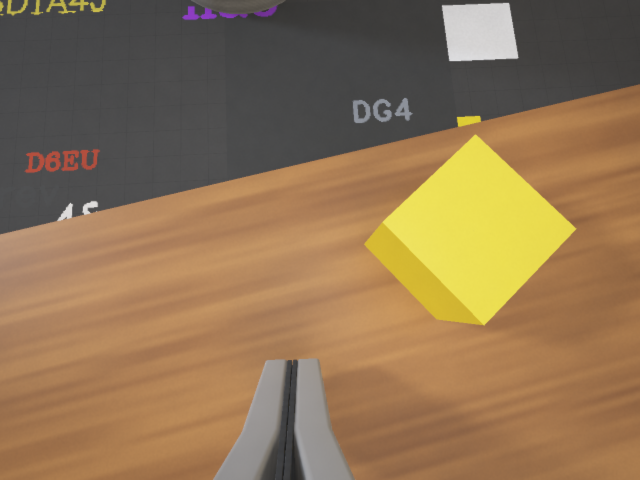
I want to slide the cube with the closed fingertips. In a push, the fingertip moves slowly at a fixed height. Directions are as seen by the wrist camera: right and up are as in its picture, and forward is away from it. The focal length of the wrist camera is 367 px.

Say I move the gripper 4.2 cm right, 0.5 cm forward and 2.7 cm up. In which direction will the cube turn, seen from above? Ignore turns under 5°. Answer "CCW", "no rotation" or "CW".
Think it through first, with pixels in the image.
The push goes from (293, 391) to (444, 288).
In the image, it goes mostly right.
The center of mass is at (453, 237). Projected to the push's height, it's at (445, 241).
The push's line passes below the center of mass.
Pushing right, below the center of mass, turns it counterclockwise.
Answer: CCW

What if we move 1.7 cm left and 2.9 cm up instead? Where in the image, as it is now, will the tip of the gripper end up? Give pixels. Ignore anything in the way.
(230, 284)

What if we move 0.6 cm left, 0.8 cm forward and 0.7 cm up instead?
(275, 357)
